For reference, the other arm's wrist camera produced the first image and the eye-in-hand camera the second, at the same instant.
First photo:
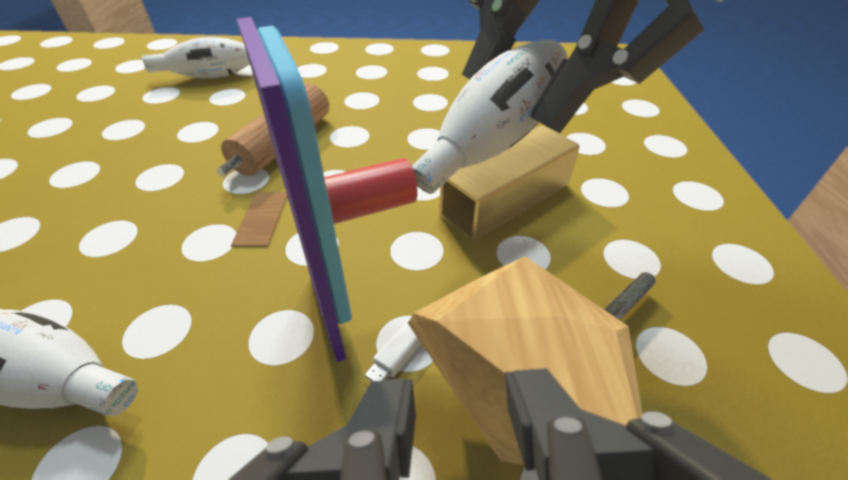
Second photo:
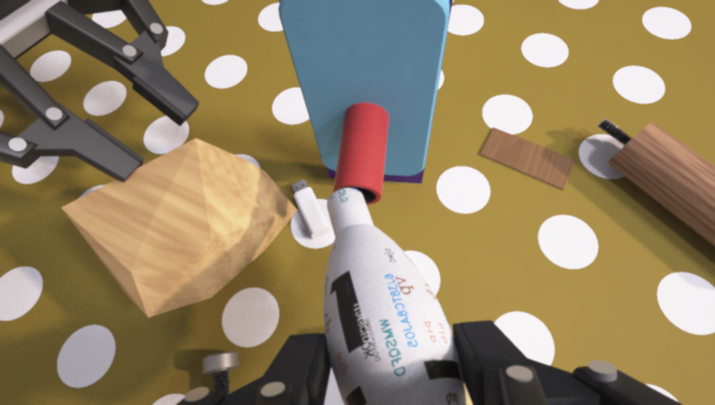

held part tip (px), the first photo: [421, 181]
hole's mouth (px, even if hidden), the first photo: [409, 180]
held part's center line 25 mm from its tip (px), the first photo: [463, 140]
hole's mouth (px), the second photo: [357, 195]
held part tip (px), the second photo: [344, 200]
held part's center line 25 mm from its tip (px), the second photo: [362, 257]
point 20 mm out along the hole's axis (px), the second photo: [350, 248]
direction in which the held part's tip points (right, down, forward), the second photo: [-0.24, -0.71, 0.66]
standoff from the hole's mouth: 3.1 mm
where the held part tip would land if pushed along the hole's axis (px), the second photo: [345, 193]
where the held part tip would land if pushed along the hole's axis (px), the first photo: [413, 183]

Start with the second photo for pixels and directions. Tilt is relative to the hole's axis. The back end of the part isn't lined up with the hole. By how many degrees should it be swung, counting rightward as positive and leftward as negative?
-19°

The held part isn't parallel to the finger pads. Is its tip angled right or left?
left

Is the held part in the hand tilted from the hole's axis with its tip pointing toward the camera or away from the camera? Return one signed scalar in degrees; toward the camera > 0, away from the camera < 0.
-21

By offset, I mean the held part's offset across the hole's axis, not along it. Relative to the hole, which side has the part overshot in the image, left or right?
Left

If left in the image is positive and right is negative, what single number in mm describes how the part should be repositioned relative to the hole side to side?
-4.2 mm

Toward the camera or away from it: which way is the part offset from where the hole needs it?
Toward

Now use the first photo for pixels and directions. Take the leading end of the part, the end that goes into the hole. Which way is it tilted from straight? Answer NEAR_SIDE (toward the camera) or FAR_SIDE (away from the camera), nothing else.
NEAR_SIDE
